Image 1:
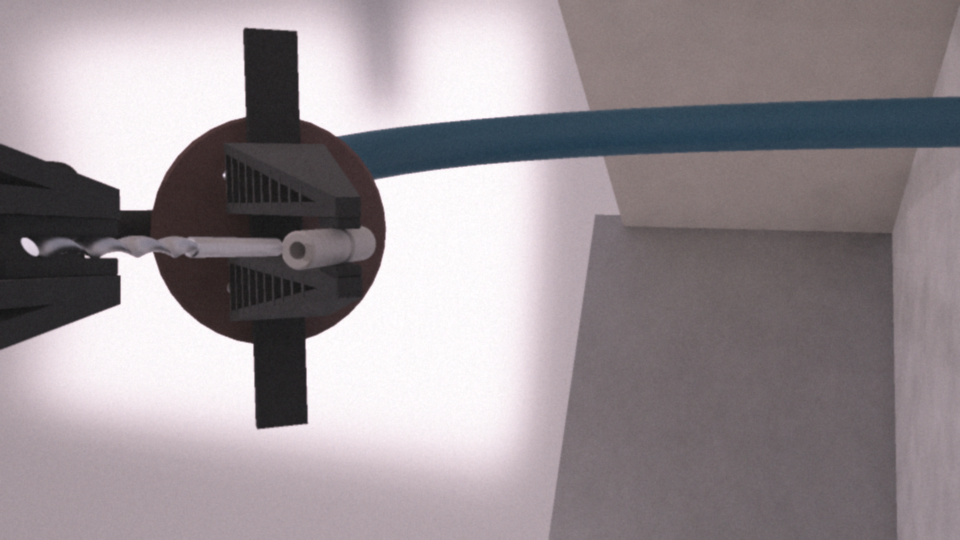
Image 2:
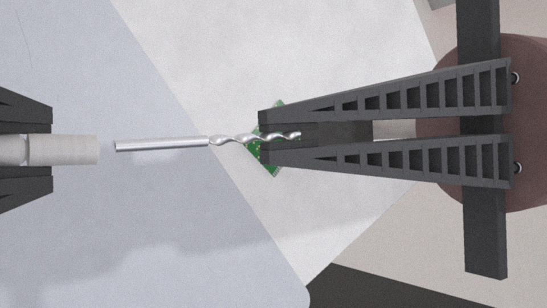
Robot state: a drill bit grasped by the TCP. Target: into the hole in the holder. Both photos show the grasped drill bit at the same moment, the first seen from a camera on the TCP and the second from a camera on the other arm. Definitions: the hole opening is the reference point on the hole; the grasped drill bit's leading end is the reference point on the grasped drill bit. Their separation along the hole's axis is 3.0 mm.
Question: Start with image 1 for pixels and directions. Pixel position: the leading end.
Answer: (276, 247)
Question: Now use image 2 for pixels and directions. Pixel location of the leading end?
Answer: (112, 146)
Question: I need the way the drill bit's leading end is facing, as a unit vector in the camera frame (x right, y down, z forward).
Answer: [-0.83, 0.06, -0.55]
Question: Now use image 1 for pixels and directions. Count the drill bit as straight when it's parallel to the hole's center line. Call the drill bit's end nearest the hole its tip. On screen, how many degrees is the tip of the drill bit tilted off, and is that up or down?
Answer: 3°, down
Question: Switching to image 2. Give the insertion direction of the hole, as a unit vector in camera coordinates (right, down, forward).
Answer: [-0.83, 0.01, -0.55]
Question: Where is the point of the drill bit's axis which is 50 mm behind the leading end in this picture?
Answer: (287, 136)
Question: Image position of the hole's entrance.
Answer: (96, 149)
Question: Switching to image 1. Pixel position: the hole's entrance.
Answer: (297, 250)
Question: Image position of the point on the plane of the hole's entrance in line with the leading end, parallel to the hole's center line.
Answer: (285, 246)
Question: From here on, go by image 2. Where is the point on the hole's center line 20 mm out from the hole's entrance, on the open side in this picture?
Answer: (177, 149)
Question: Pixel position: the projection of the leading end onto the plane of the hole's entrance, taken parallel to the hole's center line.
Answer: (99, 146)
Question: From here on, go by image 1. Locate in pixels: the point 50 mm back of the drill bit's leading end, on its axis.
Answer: (55, 246)
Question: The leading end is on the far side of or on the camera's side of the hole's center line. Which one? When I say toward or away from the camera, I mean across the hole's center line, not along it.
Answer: far side
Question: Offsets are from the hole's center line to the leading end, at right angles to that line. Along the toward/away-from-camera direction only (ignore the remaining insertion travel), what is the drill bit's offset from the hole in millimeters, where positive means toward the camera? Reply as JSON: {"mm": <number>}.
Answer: {"mm": -2}
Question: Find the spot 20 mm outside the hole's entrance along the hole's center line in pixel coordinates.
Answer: (232, 258)
